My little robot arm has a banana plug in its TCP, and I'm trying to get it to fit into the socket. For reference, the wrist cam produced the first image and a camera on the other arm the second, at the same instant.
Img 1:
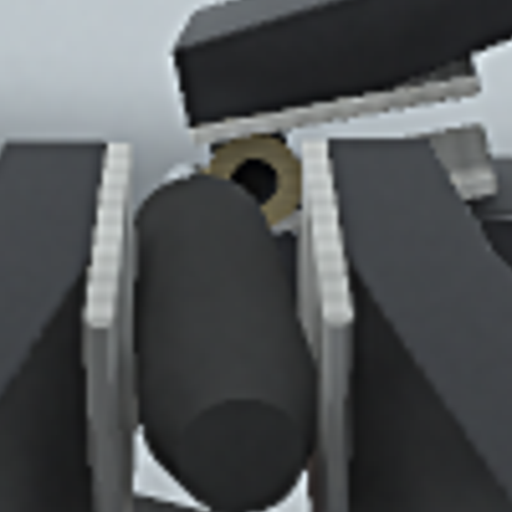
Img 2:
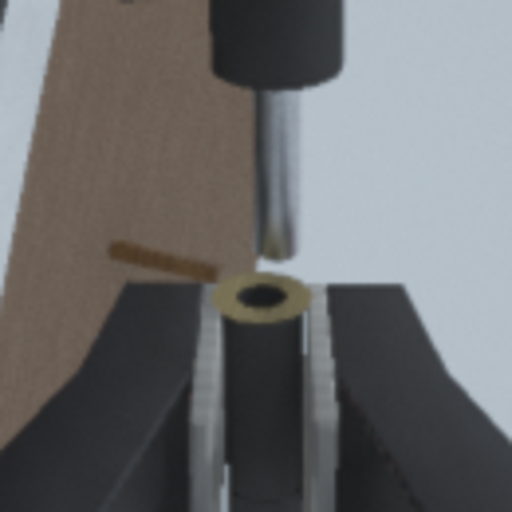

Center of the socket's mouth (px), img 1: [254, 182]
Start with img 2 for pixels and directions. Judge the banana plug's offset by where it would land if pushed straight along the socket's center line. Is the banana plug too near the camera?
No
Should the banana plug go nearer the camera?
Yes
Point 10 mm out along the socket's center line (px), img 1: [259, 215]
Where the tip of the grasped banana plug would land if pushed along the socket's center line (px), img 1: [188, 180]
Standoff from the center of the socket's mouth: 1.0 mm
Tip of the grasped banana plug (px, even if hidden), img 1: [188, 183]
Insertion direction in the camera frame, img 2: [0.01, 0.89, 0.46]
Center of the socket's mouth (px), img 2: [261, 297]
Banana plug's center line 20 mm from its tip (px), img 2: [276, 42]
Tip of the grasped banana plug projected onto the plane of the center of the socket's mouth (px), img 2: [277, 265]
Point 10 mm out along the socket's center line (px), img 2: [260, 189]
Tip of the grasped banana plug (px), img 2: [277, 255]
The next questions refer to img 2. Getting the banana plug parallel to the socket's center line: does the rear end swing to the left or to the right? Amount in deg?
0°
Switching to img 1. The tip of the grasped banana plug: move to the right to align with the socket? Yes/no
Yes
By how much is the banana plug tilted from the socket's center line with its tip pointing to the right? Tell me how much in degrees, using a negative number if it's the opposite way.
-2
